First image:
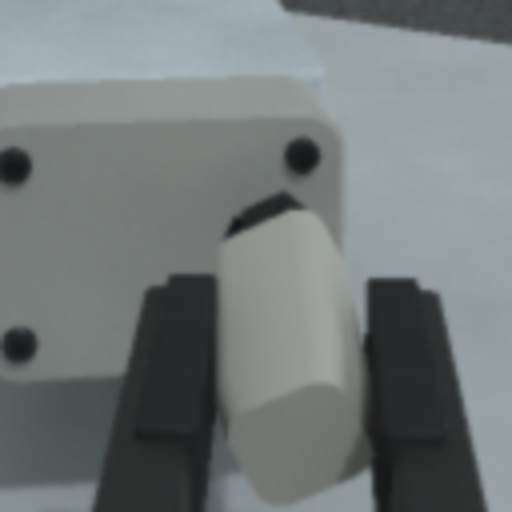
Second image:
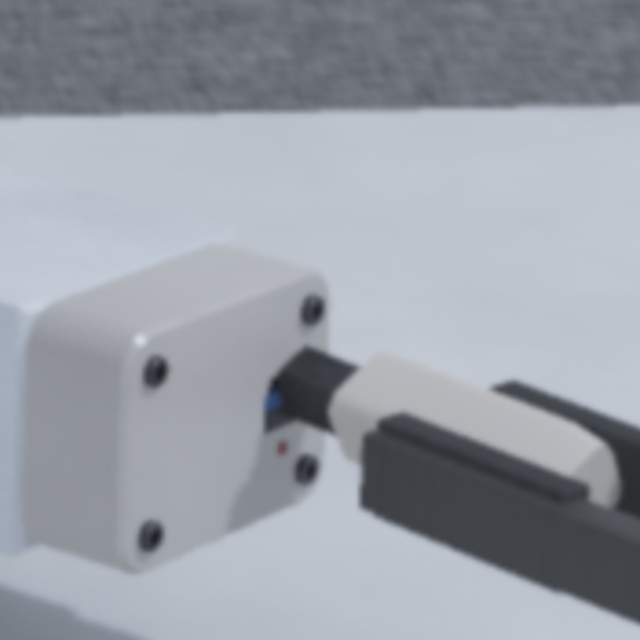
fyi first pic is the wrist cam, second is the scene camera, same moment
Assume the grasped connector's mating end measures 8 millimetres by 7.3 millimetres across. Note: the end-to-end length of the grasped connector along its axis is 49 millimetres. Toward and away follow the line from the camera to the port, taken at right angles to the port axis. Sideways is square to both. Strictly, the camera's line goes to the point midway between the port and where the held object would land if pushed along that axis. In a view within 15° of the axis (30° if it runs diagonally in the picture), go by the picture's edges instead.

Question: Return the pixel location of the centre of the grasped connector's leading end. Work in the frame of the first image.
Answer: (276, 224)
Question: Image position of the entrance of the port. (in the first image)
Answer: (258, 245)
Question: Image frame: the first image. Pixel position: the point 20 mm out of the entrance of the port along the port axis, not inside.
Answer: (283, 312)
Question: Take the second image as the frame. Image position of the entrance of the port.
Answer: (283, 399)
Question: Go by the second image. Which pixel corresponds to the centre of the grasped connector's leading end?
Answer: (297, 377)
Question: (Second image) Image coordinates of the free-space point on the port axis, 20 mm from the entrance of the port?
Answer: (408, 435)
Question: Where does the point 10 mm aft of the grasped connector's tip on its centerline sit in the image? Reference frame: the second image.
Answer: (353, 400)
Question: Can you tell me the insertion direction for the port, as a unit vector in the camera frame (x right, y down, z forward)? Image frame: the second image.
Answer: [-0.74, -0.17, 0.65]
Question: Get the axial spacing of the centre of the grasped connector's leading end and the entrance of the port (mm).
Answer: 0.6 mm
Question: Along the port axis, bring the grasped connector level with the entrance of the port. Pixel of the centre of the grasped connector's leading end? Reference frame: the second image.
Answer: (293, 375)
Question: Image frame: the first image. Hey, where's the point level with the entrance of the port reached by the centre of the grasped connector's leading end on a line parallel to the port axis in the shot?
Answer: (275, 223)
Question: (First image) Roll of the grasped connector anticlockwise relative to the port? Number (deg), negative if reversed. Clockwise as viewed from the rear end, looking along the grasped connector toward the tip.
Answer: 26
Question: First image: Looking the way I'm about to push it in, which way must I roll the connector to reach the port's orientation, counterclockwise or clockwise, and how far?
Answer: Clockwise, 26°.
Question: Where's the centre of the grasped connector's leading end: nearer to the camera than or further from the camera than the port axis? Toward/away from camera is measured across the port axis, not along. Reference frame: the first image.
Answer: Nearer
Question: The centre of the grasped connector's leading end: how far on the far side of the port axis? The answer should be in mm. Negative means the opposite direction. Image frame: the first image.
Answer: -1.8
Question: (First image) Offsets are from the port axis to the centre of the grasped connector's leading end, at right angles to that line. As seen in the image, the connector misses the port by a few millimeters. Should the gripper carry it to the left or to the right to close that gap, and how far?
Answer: To the left, 3.0 mm
